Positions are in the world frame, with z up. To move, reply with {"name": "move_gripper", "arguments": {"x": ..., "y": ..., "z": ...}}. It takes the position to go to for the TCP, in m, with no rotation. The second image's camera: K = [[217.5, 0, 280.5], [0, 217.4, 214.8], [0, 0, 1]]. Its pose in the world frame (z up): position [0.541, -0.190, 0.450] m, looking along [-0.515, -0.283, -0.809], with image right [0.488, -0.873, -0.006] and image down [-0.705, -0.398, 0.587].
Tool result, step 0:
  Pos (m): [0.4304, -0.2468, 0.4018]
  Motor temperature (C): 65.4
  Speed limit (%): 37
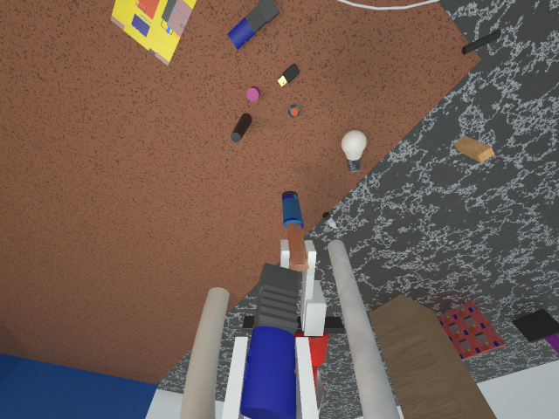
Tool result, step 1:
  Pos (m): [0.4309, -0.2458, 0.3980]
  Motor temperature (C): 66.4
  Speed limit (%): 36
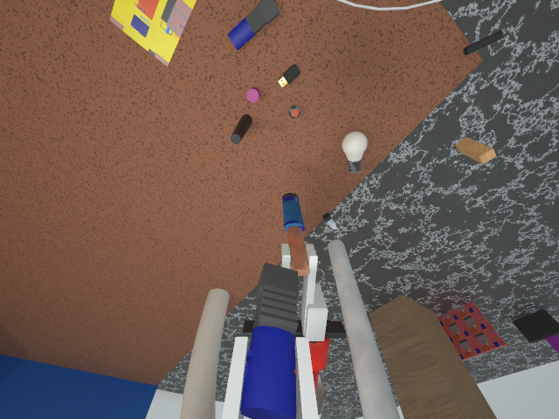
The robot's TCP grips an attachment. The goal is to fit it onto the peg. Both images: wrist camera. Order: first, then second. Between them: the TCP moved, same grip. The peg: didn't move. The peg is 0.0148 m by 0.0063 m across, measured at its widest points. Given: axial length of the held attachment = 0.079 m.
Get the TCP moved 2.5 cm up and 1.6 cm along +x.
{"name": "move_gripper", "arguments": {"x": 0.4469, "y": -0.2458, "z": 0.4230}}
